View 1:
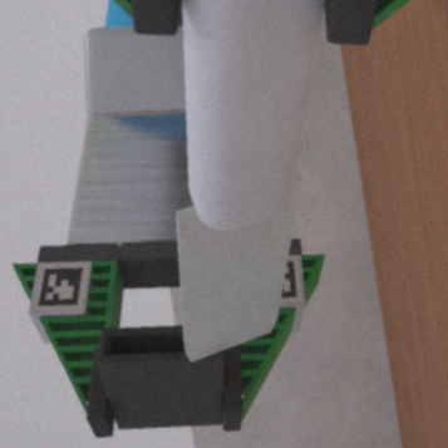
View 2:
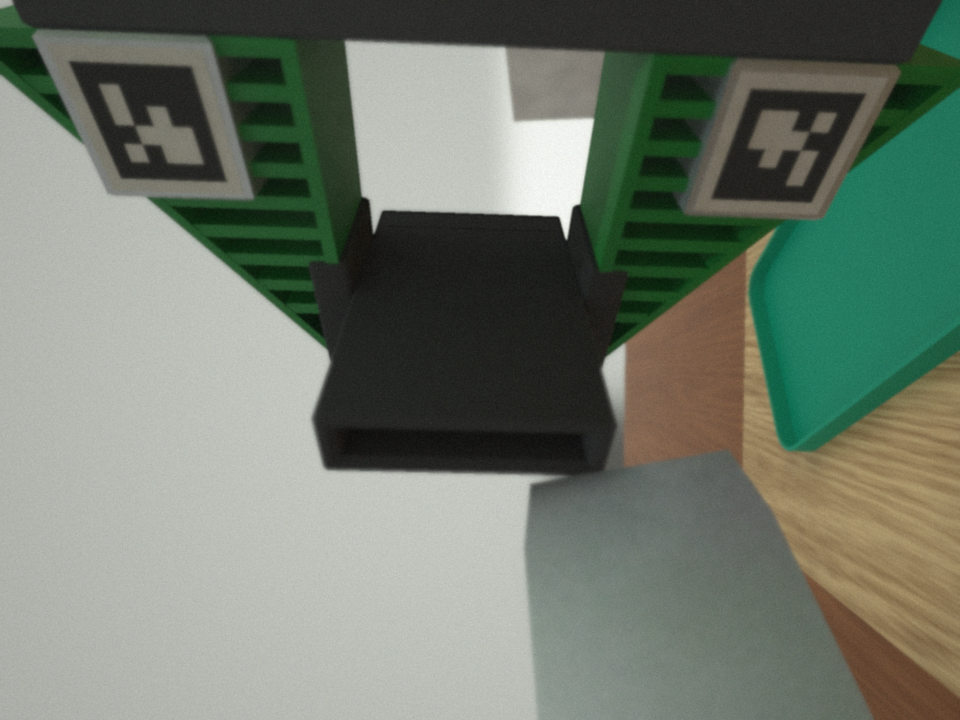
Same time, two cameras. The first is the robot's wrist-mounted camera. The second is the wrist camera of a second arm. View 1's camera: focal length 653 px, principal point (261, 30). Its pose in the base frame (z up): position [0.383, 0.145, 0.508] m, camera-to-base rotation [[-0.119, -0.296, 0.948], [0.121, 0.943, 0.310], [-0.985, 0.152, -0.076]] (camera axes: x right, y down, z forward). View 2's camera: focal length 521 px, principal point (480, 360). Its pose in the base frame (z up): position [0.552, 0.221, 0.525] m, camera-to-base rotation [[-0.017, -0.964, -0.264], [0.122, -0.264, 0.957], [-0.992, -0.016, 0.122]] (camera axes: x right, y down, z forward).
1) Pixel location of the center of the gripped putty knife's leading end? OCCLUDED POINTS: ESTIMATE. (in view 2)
(626, 468)

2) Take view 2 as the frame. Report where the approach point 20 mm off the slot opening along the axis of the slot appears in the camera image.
(459, 638)

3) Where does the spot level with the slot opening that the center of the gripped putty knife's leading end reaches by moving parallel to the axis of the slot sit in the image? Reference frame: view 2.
(625, 464)

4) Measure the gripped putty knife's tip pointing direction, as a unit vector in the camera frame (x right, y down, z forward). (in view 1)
[-0.06, 0.72, 0.69]

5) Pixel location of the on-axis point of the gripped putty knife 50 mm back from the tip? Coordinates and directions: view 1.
(236, 255)

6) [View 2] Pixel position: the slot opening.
(464, 449)

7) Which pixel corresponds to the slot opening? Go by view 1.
(161, 342)

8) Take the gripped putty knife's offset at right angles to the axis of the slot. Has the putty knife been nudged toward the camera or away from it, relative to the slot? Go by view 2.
Away from it

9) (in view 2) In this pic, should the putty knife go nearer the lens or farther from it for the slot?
Nearer

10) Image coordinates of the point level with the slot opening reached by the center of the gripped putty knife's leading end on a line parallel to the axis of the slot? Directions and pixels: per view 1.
(230, 346)

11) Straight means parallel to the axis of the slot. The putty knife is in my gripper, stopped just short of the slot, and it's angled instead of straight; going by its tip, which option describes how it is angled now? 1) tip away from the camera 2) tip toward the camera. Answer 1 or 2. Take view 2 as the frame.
2

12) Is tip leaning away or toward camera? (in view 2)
toward

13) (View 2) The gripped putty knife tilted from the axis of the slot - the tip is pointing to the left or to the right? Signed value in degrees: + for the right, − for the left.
0

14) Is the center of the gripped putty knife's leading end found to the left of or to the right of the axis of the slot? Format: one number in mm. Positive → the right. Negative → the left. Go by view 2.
17.7

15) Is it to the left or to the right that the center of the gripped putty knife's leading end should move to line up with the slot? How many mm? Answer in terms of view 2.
Left, 17.7 mm

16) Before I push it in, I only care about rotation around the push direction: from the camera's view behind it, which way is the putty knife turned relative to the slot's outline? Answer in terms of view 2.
Counterclockwise

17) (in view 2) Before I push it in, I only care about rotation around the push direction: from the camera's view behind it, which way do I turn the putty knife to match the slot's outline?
Clockwise

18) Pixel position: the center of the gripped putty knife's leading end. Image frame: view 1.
(230, 345)

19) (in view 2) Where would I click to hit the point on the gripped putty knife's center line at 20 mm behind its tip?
(678, 661)

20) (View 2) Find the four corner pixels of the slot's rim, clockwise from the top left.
(333, 432), (595, 438), (587, 466), (339, 460)

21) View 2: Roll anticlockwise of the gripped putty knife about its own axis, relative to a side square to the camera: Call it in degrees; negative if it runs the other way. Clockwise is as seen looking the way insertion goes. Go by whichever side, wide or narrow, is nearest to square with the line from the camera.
-3
